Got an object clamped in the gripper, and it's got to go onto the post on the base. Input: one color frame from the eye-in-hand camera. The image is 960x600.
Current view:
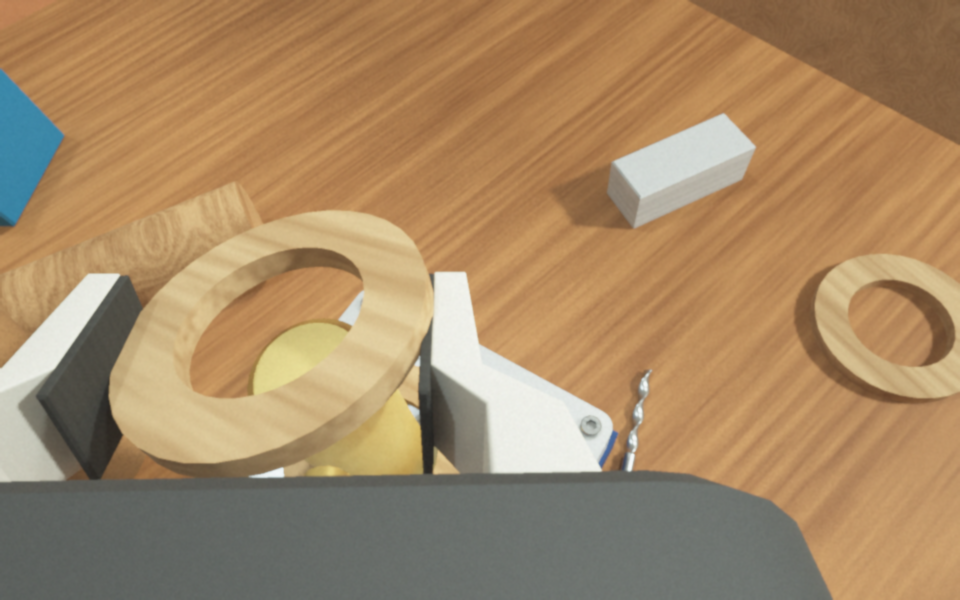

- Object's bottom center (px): x=282, y=334
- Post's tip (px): x=309, y=373
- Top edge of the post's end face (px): x=316, y=322
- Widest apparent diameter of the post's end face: 118 px
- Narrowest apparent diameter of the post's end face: 98 px
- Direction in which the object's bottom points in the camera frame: [0.22, 0.68, 0.70]
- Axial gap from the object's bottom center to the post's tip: 15.6 mm
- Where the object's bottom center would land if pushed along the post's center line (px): x=313, y=370
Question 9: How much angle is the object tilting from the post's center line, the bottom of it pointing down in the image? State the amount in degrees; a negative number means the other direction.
15
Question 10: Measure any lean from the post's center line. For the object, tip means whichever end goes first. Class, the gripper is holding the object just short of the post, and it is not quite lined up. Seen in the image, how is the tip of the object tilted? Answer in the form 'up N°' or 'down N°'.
down 15°
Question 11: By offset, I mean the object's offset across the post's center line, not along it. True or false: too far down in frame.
False
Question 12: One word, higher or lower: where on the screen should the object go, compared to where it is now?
lower
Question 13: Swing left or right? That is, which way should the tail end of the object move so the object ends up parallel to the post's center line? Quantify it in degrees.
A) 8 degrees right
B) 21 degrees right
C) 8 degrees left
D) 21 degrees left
A
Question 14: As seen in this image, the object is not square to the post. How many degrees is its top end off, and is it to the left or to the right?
8 degrees, to the left
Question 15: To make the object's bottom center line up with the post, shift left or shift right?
Left
